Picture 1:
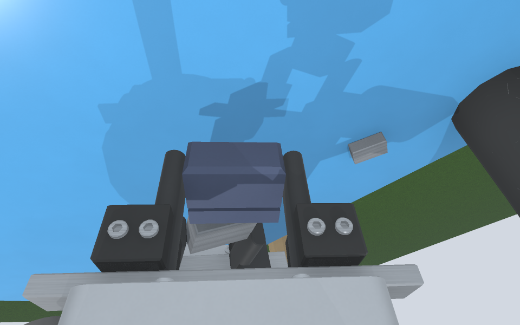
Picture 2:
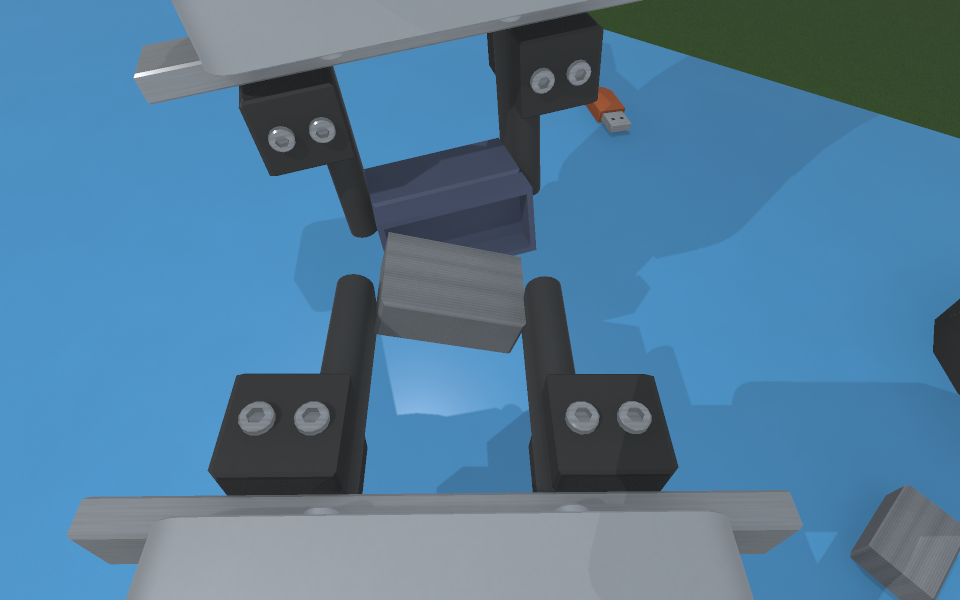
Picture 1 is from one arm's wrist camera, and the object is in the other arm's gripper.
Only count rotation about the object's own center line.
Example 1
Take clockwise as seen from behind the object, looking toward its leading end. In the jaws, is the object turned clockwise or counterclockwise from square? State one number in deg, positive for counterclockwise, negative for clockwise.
-14
